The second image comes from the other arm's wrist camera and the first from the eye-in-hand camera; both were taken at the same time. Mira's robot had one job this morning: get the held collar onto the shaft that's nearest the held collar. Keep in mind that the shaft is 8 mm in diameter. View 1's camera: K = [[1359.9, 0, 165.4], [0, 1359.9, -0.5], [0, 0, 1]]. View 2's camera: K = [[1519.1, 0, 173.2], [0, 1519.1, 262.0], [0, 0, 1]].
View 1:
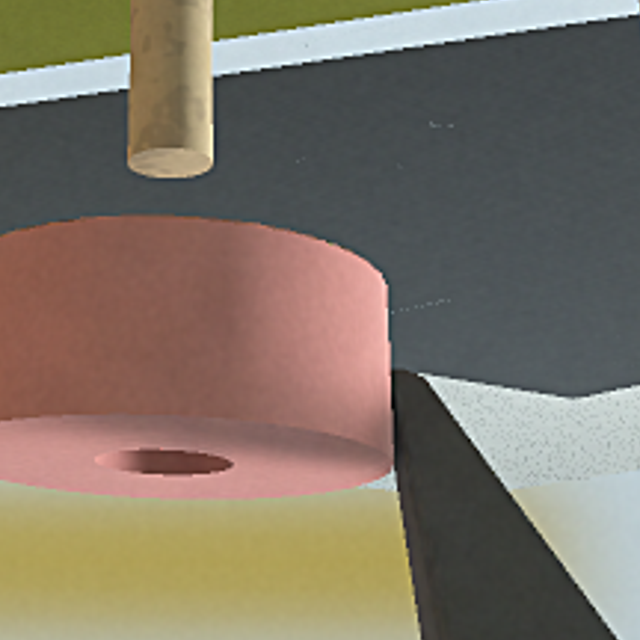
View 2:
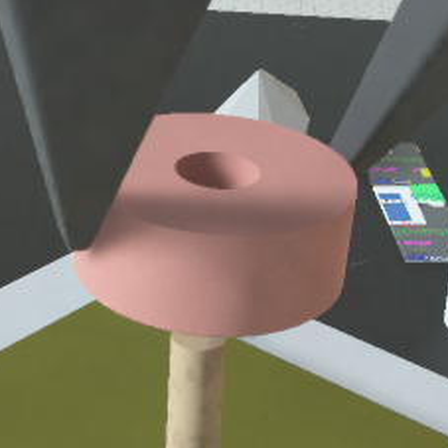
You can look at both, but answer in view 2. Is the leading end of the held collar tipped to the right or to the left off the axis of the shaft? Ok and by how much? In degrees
Left, 2°
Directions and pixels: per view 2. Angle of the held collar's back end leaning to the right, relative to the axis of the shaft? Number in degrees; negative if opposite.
2
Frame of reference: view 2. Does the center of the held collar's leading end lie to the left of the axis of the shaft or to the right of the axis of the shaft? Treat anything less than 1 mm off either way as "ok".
ok
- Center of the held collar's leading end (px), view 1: (170, 286)
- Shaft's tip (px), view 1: (170, 163)
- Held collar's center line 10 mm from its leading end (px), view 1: (166, 401)
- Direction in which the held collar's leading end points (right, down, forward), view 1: [0.03, -0.88, 0.48]
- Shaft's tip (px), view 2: (198, 335)
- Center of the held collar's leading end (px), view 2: (207, 266)
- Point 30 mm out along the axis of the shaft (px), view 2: (208, 147)
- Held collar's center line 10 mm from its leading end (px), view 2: (214, 203)
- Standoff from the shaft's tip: 12 mm
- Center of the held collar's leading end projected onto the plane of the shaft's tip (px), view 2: (203, 340)
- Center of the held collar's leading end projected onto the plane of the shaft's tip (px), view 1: (170, 157)
